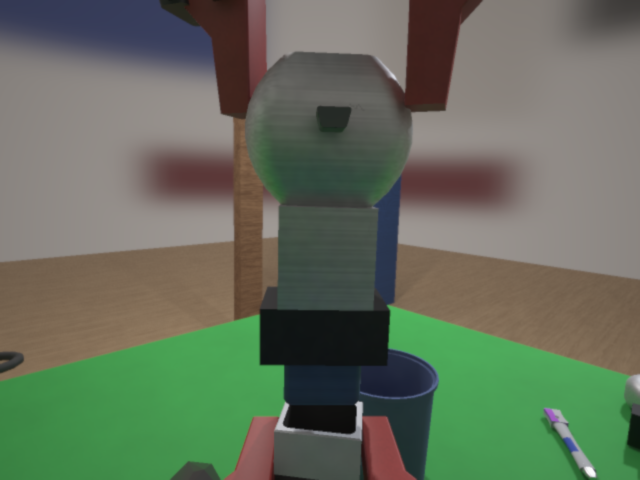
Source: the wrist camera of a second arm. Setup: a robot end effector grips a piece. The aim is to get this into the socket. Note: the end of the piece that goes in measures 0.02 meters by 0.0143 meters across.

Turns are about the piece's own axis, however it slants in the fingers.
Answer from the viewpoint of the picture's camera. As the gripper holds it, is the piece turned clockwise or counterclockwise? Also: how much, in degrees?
counterclockwise, 21 degrees

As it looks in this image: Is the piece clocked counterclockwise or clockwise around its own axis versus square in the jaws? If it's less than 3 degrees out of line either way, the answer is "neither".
counterclockwise
